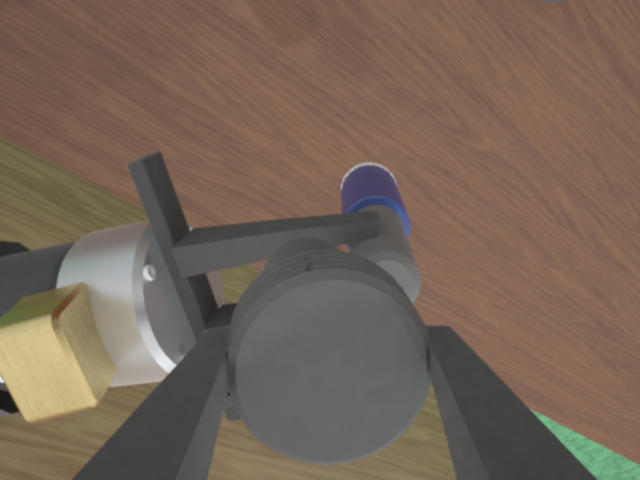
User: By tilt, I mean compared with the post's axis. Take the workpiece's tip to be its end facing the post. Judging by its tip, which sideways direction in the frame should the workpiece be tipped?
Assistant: Right

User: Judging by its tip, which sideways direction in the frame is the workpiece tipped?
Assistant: Left

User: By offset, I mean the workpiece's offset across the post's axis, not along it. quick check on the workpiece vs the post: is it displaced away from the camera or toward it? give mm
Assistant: toward the camera, 8.0 mm

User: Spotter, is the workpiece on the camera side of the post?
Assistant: Yes

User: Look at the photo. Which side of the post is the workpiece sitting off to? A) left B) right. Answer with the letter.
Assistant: A

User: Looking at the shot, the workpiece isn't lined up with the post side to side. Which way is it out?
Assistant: Left

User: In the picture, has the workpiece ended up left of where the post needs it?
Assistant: Yes
